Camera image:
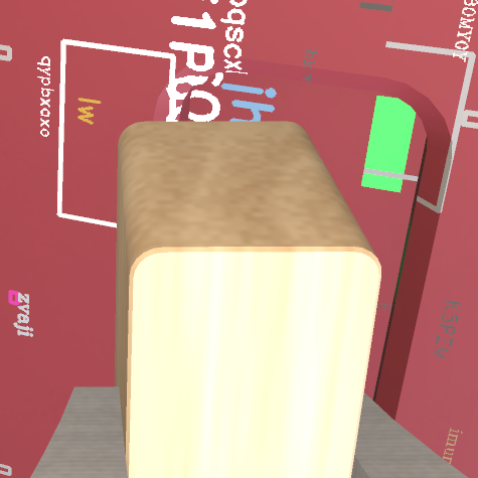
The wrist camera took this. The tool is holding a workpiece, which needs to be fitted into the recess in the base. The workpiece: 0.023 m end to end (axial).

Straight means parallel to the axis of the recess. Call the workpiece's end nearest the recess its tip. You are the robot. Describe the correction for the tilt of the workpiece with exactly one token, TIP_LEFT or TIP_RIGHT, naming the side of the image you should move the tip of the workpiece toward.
TIP_RIGHT
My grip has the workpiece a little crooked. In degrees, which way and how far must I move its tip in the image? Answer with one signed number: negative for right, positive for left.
-19°
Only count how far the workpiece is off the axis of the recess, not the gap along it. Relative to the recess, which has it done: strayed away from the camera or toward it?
away
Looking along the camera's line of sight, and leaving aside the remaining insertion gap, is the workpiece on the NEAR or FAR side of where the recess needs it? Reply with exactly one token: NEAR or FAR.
FAR
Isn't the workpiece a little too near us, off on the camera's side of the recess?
No
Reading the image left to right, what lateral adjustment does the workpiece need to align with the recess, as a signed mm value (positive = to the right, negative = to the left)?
+5.9 mm
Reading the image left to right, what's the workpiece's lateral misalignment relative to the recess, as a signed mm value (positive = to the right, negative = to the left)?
-5.9 mm
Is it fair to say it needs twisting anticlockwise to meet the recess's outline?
No
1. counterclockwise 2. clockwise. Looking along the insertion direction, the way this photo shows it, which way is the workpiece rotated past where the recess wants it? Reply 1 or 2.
1
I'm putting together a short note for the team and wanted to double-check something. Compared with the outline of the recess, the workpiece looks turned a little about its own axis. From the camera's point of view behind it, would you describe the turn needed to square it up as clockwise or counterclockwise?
Clockwise
